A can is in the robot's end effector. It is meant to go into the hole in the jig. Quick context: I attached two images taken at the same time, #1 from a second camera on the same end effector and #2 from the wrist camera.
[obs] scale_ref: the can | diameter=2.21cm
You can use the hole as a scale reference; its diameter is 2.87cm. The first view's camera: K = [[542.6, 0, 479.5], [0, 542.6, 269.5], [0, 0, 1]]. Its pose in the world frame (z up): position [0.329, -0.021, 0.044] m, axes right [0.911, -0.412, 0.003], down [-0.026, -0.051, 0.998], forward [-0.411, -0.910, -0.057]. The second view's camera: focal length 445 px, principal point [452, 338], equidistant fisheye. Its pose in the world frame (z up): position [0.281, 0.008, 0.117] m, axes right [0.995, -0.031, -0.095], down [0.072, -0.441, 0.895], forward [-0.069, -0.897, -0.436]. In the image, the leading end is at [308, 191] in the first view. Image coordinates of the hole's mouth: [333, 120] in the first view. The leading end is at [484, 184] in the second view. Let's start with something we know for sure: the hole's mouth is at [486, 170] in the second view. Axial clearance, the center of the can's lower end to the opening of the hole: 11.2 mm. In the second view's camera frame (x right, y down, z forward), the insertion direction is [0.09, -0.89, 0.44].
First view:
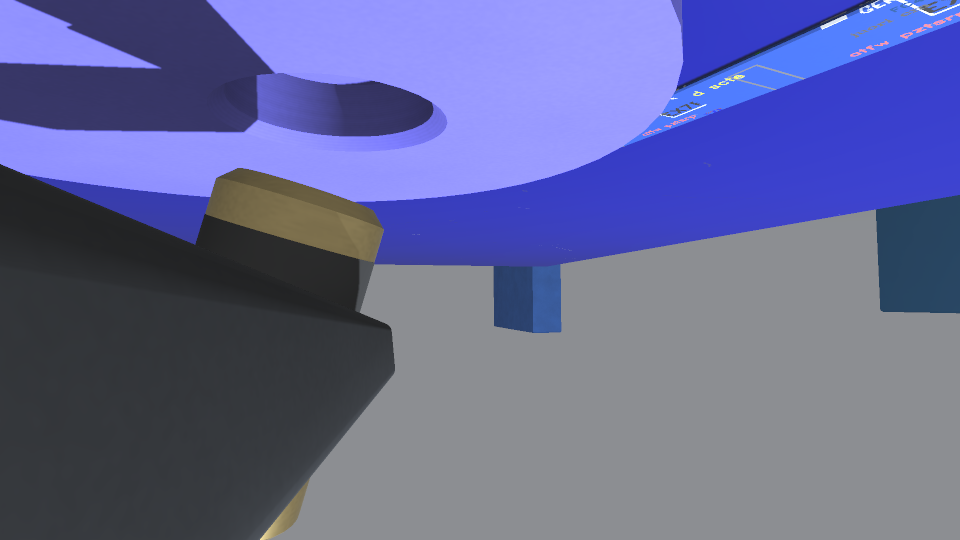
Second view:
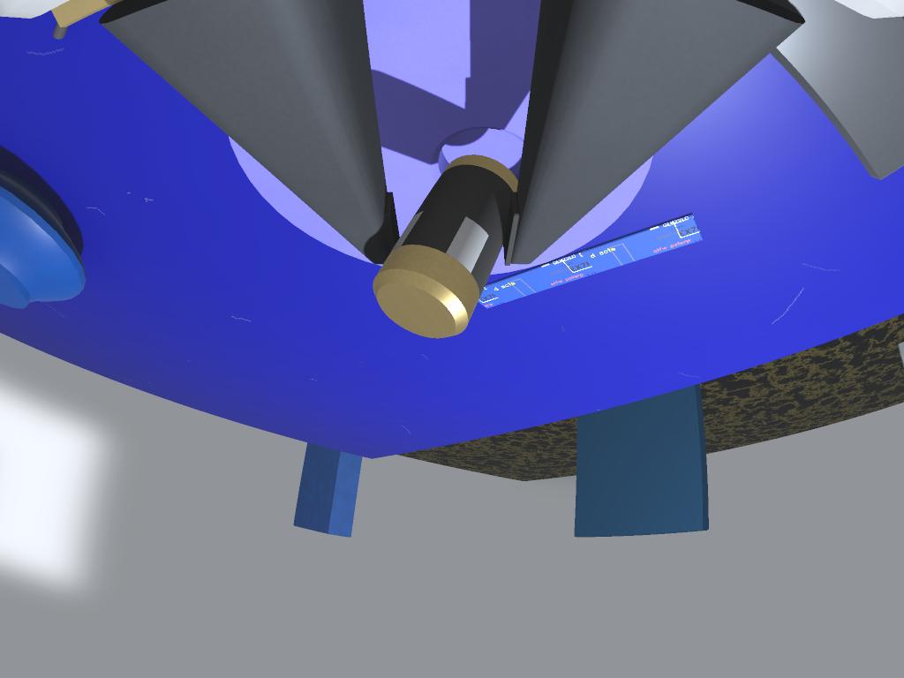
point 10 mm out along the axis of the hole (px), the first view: [332, 189]
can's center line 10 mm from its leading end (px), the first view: [286, 262]
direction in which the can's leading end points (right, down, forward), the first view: [0.28, -0.96, 0.02]
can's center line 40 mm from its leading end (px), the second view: [424, 295]
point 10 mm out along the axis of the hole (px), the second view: [484, 194]
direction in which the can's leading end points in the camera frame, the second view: [0.37, -0.80, 0.48]
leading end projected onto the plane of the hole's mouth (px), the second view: [486, 158]
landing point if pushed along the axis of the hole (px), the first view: [309, 109]
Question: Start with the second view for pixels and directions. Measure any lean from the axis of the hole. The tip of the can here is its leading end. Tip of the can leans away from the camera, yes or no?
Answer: Yes
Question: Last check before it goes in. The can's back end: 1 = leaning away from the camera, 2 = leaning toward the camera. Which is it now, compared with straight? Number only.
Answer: 2
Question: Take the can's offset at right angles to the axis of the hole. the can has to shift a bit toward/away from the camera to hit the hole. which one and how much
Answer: away, 4.9 mm
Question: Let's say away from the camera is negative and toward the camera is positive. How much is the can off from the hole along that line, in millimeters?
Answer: +4.9 mm
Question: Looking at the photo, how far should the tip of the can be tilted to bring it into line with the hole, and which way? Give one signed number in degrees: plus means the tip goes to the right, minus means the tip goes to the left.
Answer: -16°
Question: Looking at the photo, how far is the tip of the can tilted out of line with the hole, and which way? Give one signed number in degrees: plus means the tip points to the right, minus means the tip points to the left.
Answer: 16°
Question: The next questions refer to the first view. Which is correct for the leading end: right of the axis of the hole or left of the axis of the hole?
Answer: left
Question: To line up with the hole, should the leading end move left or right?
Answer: right
